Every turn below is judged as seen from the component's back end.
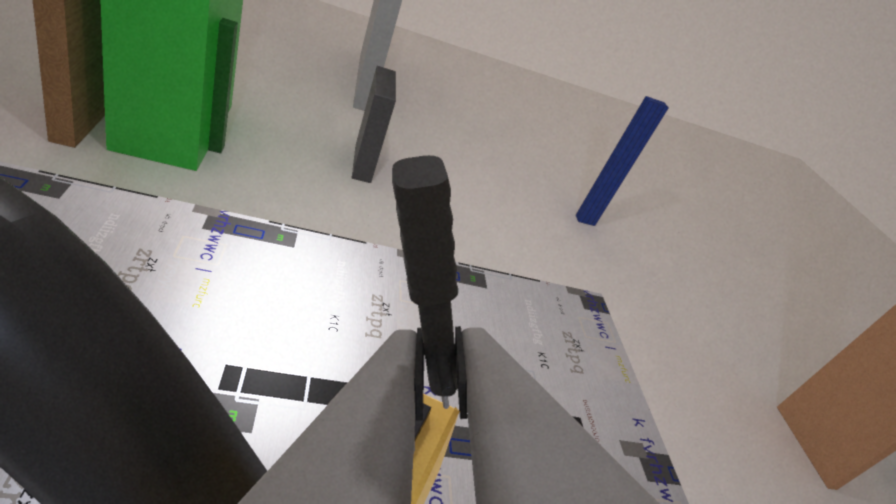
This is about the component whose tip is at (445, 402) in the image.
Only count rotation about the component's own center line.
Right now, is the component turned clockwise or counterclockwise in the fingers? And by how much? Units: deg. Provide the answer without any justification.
8° counterclockwise
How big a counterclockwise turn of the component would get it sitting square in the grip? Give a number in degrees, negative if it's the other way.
-8
